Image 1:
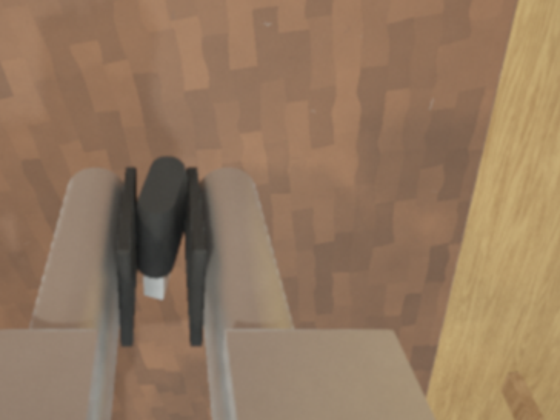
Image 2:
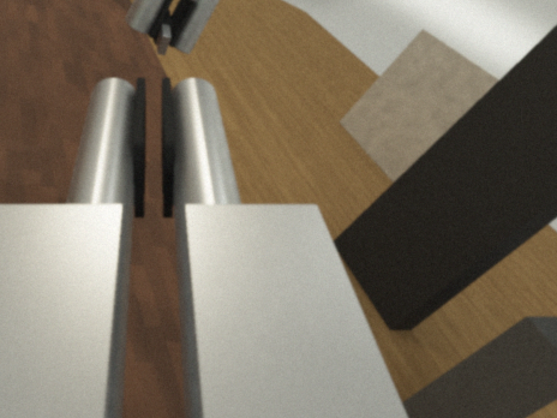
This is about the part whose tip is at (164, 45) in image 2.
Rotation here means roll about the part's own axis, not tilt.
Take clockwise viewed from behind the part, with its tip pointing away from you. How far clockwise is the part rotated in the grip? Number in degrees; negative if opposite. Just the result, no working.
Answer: 16
